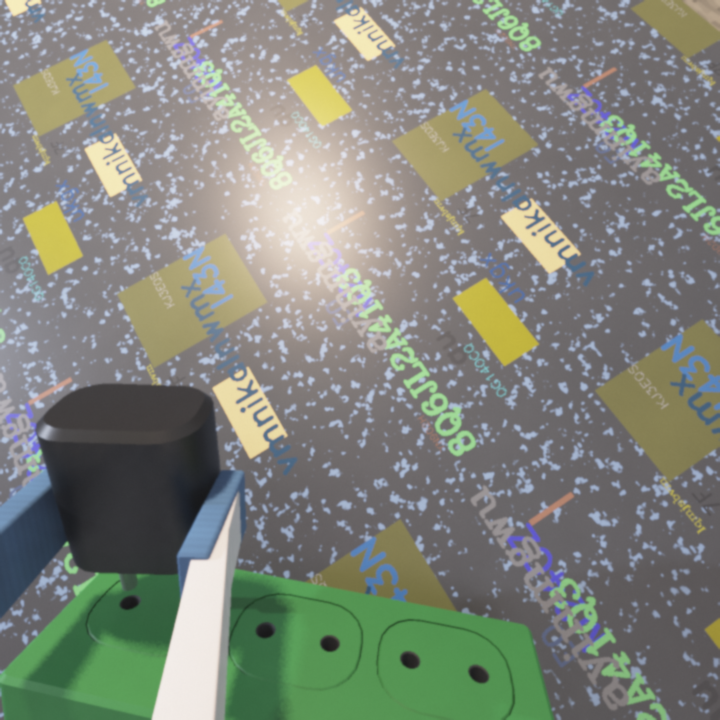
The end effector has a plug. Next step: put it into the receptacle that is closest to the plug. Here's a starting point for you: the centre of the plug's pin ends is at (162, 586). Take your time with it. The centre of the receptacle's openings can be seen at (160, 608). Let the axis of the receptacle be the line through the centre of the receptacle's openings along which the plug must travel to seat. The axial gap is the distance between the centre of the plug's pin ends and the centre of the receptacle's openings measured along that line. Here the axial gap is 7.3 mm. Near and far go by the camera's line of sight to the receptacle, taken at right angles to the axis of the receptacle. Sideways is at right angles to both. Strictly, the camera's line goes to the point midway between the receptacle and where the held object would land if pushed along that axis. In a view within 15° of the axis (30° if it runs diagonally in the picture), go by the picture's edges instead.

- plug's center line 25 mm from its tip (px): (150, 521)
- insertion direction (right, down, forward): [-0.11, 0.96, 0.27]
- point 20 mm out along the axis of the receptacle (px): (159, 551)
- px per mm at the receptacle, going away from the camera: 2.5
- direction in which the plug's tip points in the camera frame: [-0.04, 0.91, 0.42]
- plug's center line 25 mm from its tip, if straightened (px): (162, 512)
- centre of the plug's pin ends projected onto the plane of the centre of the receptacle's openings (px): (163, 606)
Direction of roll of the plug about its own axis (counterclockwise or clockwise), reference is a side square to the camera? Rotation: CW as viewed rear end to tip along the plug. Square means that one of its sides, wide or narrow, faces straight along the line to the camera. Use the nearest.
clockwise
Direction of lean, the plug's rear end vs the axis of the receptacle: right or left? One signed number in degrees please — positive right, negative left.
-7
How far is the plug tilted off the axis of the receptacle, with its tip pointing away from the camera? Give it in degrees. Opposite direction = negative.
7
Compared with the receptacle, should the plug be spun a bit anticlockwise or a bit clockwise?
clockwise
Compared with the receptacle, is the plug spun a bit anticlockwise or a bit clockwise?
anticlockwise
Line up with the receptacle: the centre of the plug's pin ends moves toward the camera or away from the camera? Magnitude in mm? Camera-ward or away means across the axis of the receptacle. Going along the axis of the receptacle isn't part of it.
toward, 0.4 mm
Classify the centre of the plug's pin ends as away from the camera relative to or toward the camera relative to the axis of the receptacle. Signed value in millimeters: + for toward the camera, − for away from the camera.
-0.4
